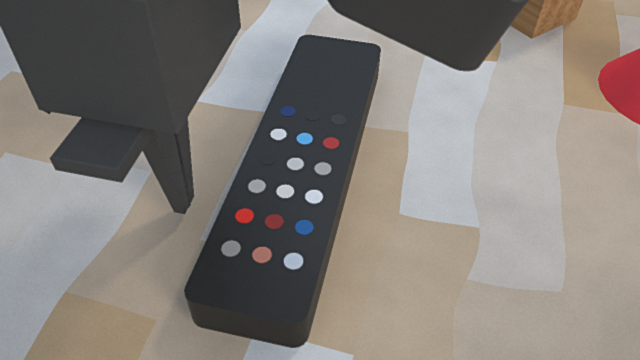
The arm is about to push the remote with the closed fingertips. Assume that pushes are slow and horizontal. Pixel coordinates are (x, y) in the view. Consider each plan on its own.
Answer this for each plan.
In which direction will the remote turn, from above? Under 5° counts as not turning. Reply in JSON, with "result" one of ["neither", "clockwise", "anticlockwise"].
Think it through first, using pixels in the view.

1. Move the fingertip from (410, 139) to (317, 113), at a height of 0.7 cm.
Center of mass: (302, 159)
Looking along the push, its line passes 3.4 cm right of the center of mass.
Pushing on the right turns it counterclockwise.
Answer: {"result": "anticlockwise"}

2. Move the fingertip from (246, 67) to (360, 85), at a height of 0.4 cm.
Center of mass: (302, 159)
Looking along the push, its line passes 6.5 cm left of the center of mass.
Pushing on the left turns it clockwise.
Answer: {"result": "clockwise"}

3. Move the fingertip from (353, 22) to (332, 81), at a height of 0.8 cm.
Center of mass: (302, 159)
Looking along the push, its line passes 0.1 cm left of the center of mass.
That leaves almost no lever to turn it.
Answer: {"result": "neither"}

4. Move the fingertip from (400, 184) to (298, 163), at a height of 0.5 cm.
Center of mass: (302, 159)
The line of the push goes through the center of mass.
That leaves almost no lever to turn it.
Answer: {"result": "neither"}

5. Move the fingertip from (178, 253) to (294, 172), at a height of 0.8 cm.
Center of mass: (302, 159)
Looking along the push, its line passes 0.2 cm right of the center of mass.
The fingertip meets that side 58° from head-on, so it slides along it, and the force ends up right of the center of mass.
That turns it counterclockwise.
Answer: {"result": "anticlockwise"}

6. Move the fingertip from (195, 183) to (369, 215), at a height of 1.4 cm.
Center of mass: (302, 159)
Looking along the push, its line passes 2.9 cm right of the center of mass.
Pushing on the right turns it counterclockwise.
Answer: {"result": "anticlockwise"}

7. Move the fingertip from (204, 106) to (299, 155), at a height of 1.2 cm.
Center of mass: (302, 159)
Looking along the push, its line passes 0.2 cm right of the center of mass.
That leaves almost no lever to turn it.
Answer: {"result": "neither"}

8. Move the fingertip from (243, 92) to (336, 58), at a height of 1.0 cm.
Center of mass: (302, 159)
Looking along the push, its line passes 5.5 cm left of the center of mass.
Pushing on the left turns it clockwise.
Answer: {"result": "clockwise"}
